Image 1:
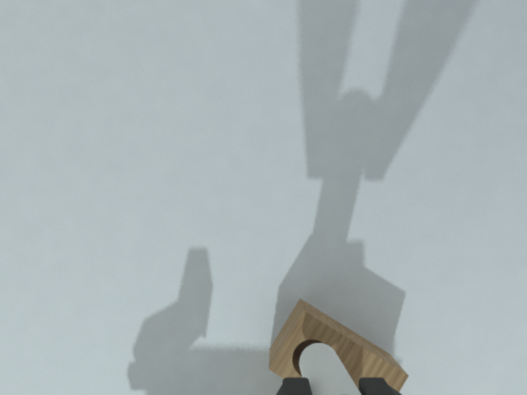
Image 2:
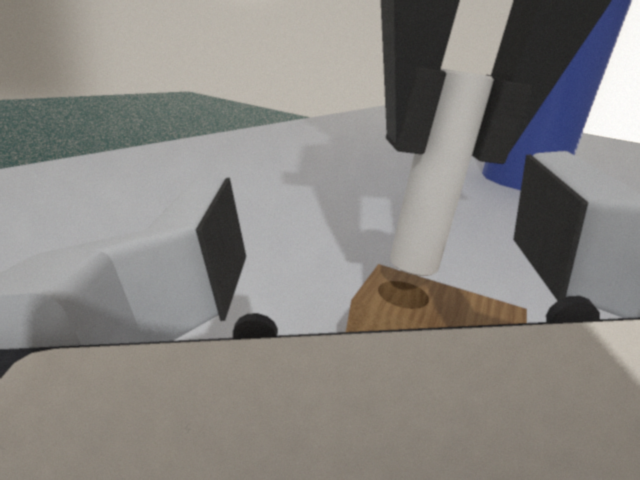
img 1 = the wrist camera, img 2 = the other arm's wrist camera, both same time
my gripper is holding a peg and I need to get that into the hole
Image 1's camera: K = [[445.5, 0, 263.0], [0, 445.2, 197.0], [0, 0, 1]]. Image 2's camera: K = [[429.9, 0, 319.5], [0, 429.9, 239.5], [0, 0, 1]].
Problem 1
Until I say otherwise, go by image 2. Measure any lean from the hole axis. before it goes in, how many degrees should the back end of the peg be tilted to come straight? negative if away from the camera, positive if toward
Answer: +2°

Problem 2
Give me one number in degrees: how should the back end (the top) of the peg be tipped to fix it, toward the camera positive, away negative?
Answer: +2°

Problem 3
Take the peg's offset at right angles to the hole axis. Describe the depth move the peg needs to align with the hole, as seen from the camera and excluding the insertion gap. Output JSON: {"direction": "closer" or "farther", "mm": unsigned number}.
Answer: {"direction": "closer", "mm": 2.5}

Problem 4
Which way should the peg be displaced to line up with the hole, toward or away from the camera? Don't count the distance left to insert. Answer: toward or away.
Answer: toward

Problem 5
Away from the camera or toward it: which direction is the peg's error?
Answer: Away from the camera.

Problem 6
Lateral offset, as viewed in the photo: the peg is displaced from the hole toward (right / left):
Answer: Right

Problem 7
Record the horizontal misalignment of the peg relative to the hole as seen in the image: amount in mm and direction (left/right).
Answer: 1.1 mm right
